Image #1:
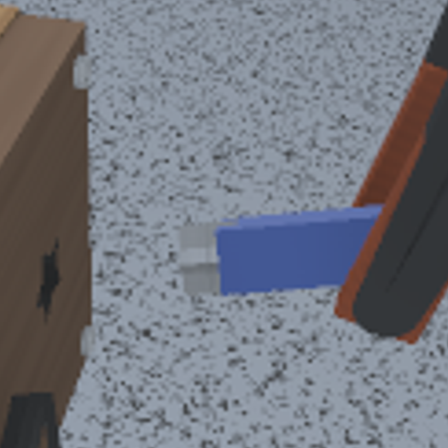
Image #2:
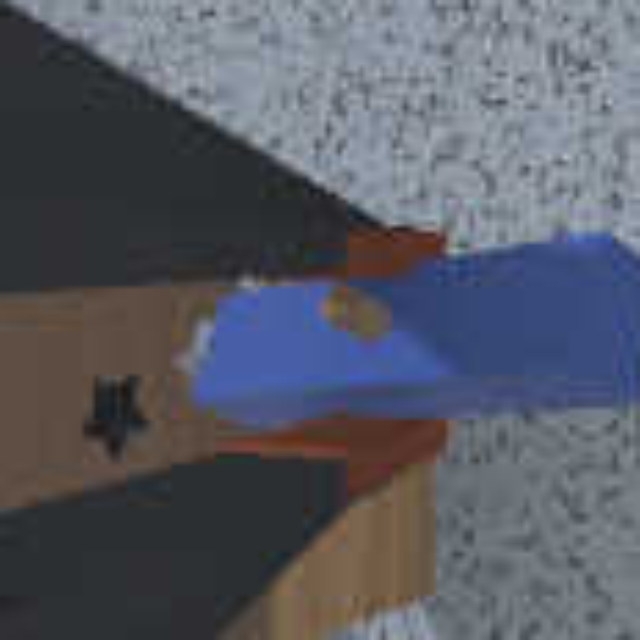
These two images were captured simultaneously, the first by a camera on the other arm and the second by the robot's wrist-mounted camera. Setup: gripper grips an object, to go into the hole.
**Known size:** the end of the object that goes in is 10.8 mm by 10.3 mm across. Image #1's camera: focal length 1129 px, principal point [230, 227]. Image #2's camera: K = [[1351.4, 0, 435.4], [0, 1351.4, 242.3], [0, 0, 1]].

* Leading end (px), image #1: [182, 259]
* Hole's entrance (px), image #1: [49, 280]
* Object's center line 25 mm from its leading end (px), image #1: [346, 245]
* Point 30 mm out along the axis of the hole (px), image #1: [248, 308]
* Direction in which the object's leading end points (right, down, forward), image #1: [-0.99, 0.09, 0.08]
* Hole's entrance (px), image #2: [115, 414]
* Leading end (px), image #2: [206, 364]
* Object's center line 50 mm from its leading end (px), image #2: [485, 333]
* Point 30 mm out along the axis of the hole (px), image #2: [277, 432]
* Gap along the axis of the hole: 18.6 mm
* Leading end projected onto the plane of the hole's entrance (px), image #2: [109, 357]
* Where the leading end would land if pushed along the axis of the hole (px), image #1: [63, 242]
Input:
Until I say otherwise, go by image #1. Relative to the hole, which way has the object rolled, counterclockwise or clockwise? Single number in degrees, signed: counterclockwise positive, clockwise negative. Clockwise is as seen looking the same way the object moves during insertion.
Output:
-27
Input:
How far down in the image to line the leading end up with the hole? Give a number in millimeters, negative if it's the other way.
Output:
5.8
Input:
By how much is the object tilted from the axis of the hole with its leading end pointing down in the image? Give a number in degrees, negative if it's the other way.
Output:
12
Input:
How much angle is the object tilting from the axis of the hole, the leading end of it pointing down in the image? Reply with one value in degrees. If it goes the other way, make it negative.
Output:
12
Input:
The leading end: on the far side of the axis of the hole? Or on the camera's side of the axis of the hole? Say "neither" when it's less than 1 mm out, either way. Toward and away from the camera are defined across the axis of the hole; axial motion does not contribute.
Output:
Far side
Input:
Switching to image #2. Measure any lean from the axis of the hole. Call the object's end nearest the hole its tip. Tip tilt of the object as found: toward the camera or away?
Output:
As found, the tip is tilted 11° away from the camera.
